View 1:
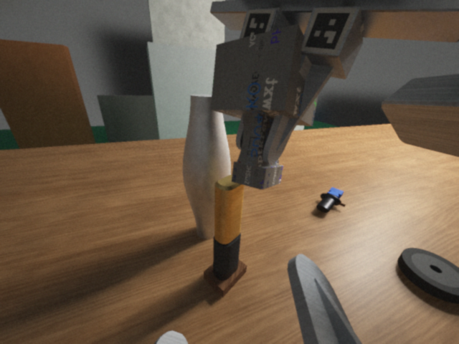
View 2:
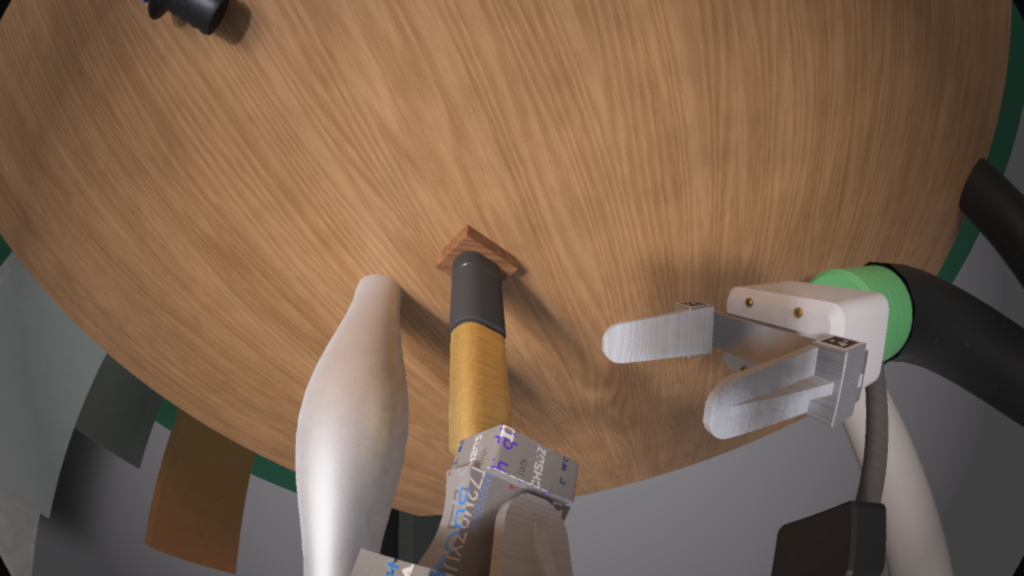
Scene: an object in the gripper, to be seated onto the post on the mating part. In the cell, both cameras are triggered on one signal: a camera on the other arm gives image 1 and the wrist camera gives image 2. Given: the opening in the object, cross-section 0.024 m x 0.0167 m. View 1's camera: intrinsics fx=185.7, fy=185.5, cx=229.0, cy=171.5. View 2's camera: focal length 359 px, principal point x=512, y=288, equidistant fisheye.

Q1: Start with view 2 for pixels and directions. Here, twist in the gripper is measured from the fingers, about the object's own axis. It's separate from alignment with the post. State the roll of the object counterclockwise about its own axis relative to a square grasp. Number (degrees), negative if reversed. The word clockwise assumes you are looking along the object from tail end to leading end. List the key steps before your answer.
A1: Across its leading end, its midline runs from x=478, y=432 to x=555, y=470
Square in the fingers, that would run from x=479, y=432 to x=554, y=470
So it's rolled about 1° counterclockwise
Answer: 1
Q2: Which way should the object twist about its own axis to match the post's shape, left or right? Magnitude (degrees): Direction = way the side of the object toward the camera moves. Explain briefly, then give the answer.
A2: Across its leading end, its midline runs from x=478, y=432 to x=555, y=470
Matched to the post, that would run from x=481, y=431 to x=552, y=471
So it's rolled about 5° left
Answer: Right, 5°
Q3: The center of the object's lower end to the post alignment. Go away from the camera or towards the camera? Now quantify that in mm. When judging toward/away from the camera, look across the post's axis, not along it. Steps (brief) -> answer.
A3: View 2: leading end at x=519, y=453, post at x=482, y=457
View 1: leading end at x=256, y=182, post at x=230, y=180
Let g be the gap along the axis, d the offset away from view 2's camera, and s the offset to the right in view 2
s ≈ 11.1 mm
In view 2 it looks -0.7 mm out along the axis: 0.95 g + 0.31 d - 0.02 s = -0.7
In view 1 it looks 16.7 mm across the axis (right is positive): -1.0 d + 0.05 s = 16.7
Solving: g = 4.8 mm, d = -16.1 mm
Answer: Away, 16.1 mm
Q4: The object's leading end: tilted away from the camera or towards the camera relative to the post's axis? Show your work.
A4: If it were straight, the object would be seen about 71° from end-on
It's seen about 67° from end-on
Its tail end leans 71 - 67 = 4° towards the camera, so its leading end points away from the camera
Answer: Away
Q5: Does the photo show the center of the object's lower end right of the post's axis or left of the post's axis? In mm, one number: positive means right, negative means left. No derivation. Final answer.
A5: 11.1
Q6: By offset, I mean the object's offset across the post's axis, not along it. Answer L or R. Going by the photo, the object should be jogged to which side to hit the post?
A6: L
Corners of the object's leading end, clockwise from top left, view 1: x=230, y=181, x=253, y=176, x=281, y=183, x=262, y=190
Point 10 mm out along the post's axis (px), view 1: x=230, y=166
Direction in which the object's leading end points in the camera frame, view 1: [-0.11, 0.98, 0.17]
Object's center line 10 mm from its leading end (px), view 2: x=512, y=485
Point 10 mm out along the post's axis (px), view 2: x=484, y=486
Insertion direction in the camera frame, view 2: [-0.08, -0.70, 0.71]
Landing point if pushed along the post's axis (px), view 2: x=517, y=437
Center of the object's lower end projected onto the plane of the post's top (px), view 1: x=256, y=189
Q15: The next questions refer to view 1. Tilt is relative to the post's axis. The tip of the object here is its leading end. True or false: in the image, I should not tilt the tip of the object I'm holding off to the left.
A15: True
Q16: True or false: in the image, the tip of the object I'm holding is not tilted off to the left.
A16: False
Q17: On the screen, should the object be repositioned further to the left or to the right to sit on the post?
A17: It should be repositioned further to the left.
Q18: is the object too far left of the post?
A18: no
